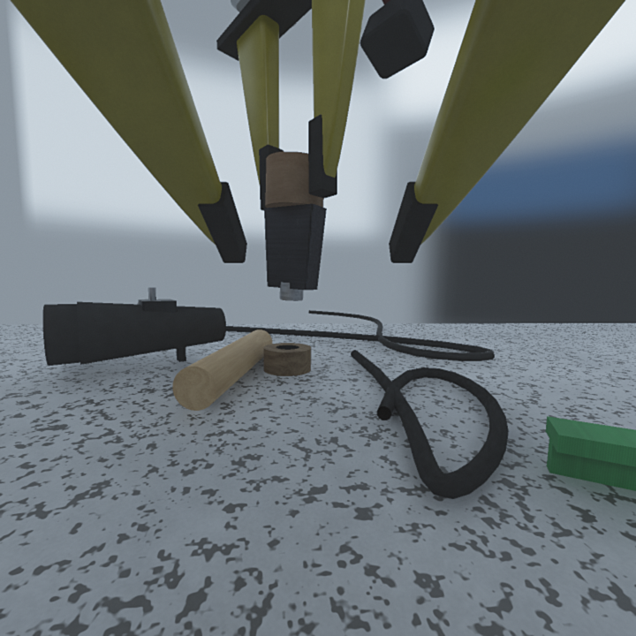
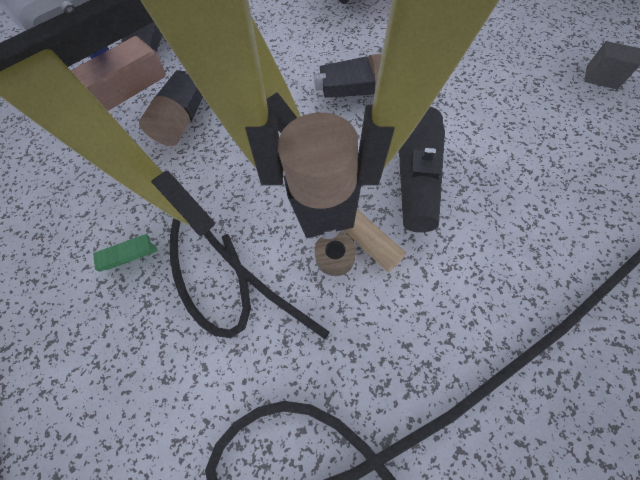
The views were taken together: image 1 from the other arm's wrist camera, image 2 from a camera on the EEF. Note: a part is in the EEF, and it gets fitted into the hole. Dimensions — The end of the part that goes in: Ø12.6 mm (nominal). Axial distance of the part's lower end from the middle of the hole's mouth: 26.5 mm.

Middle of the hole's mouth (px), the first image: (287, 347)
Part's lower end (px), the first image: (291, 299)
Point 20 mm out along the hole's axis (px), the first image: (288, 311)
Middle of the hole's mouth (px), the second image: (335, 249)
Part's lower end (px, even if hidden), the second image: (328, 229)
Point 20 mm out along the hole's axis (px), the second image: (335, 235)
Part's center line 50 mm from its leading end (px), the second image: (321, 175)
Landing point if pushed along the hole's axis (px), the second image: (329, 248)
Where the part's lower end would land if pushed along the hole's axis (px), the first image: (290, 348)
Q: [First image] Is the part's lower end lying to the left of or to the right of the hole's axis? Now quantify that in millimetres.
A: Right, 1.7 mm
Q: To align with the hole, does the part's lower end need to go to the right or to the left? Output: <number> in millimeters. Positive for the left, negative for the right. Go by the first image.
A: 1.7
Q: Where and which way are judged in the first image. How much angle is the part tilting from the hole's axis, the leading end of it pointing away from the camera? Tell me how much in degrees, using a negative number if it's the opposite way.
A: 2
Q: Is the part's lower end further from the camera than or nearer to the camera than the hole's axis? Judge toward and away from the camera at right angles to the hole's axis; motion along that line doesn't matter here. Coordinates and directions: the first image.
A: Nearer
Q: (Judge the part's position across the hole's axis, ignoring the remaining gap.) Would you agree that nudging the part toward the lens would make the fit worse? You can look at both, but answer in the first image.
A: Yes
